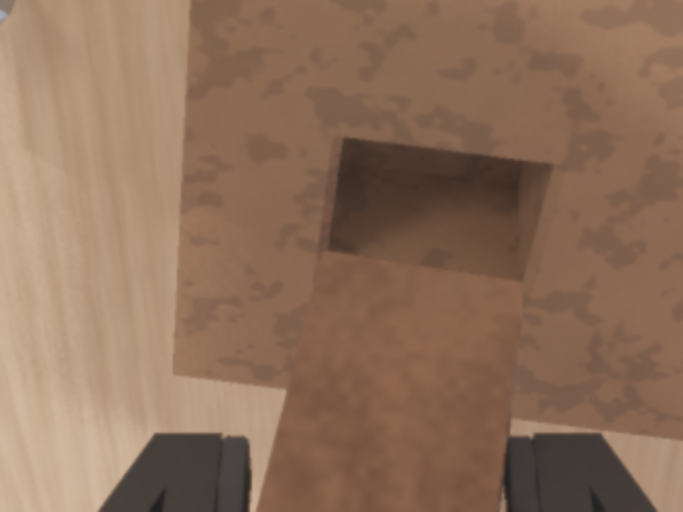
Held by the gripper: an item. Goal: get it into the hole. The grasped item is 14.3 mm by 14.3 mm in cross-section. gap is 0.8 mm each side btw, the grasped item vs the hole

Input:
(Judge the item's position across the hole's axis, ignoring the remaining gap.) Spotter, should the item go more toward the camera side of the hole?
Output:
Yes
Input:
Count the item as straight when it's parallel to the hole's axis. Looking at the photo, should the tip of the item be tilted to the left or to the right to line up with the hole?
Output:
To the left.
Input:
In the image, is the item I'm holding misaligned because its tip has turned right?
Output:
Yes
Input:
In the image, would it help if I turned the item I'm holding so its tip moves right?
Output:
No
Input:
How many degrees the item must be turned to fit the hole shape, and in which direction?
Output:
6.3° clockwise
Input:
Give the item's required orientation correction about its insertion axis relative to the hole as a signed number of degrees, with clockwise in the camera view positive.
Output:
6.3°
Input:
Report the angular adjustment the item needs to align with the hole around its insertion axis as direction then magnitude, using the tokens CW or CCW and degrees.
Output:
CW 6.3
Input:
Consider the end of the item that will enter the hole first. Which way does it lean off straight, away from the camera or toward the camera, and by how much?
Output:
Toward the camera, 2.6°
